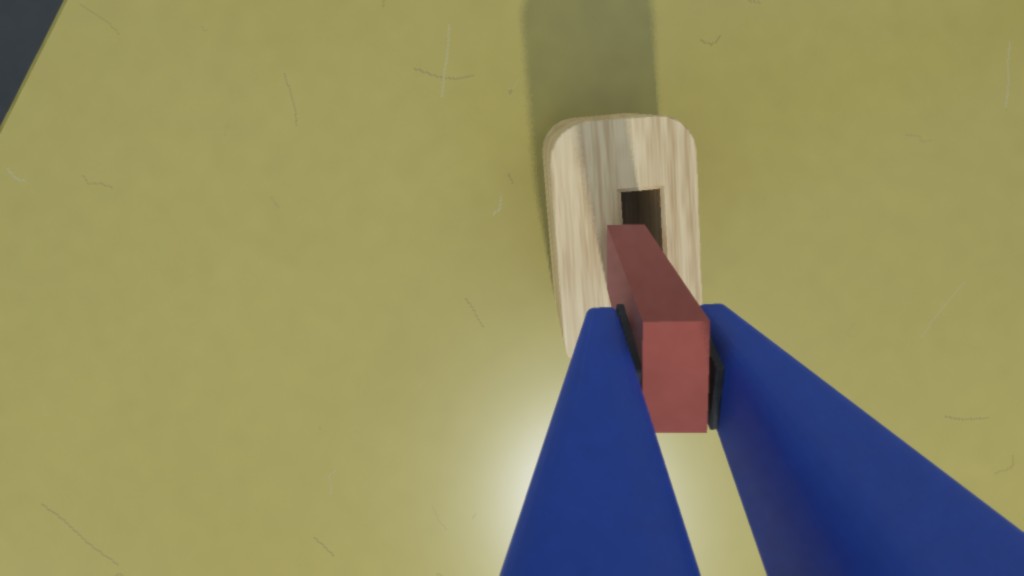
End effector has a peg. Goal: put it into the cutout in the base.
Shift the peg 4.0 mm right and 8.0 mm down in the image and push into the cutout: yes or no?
No. That move goes the wrong way. Tilt the peg's rear end 4° right, pivoting on its tip. Twist it 3° counterclockwise, as seen from its rear end. Shift the peg 4.0 mm right and 8.0 mm up in the image. Then slide it straight in.

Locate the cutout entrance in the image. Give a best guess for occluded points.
(642, 225)

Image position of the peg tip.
(625, 257)

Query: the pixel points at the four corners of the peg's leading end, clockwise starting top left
(606, 225), (644, 224), (643, 289), (607, 290)

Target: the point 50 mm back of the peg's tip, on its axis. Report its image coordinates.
(648, 312)

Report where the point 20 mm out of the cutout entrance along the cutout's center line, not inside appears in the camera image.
(657, 239)

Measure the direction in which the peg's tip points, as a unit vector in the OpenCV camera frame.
[0.06, -0.23, 0.97]

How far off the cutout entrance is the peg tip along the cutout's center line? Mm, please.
Unclear when looking along the axis: roughly 0 to 18 mm. A side view would settle it.

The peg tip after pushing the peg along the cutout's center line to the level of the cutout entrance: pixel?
(625, 257)

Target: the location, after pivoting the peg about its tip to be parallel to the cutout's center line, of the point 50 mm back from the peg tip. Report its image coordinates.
(665, 311)
